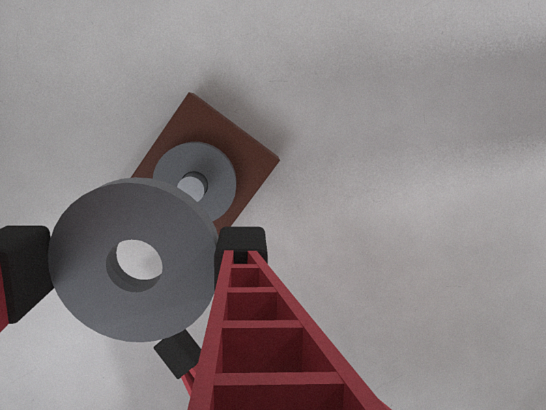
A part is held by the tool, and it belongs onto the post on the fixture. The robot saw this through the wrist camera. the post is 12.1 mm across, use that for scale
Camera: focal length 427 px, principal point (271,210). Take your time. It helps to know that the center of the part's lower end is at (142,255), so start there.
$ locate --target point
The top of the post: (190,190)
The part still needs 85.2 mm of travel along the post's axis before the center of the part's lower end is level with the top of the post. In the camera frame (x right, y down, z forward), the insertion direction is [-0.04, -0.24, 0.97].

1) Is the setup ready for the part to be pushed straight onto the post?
Yes. It's lined up and straight, so slide it straight on.
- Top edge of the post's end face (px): (189,176)
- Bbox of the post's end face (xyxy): [176, 176, 204, 203]
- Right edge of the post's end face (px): (204,190)
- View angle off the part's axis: 25°
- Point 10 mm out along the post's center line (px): (187,194)
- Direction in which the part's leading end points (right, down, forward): [-0.03, -0.24, 0.97]
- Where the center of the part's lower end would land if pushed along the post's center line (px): (190,190)
